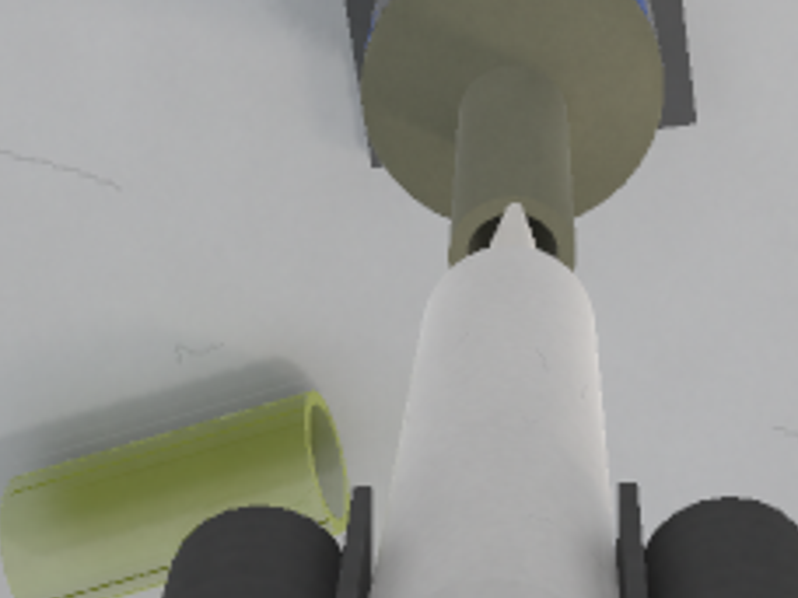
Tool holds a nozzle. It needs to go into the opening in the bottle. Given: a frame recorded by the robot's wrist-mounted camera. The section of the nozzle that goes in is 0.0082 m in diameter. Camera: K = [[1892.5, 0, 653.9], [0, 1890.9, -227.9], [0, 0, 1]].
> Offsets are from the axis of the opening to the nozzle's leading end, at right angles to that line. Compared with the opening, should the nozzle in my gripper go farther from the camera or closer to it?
It should go farther from the camera.
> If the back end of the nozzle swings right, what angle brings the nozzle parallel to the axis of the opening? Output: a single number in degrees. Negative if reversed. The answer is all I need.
1
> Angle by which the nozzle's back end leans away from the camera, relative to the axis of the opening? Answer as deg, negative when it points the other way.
-11
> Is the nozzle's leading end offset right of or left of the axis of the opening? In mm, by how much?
0 mm
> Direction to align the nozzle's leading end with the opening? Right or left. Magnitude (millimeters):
0 mm
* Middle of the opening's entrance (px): (512, 255)
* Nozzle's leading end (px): (514, 210)
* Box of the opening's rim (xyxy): [466, 213, 558, 298]
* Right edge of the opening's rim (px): (558, 255)
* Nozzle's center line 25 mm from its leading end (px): (510, 286)
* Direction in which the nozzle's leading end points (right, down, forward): [-0.06, -0.03, 1.00]
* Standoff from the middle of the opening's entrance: 7 mm
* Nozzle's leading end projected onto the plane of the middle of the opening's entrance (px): (514, 178)
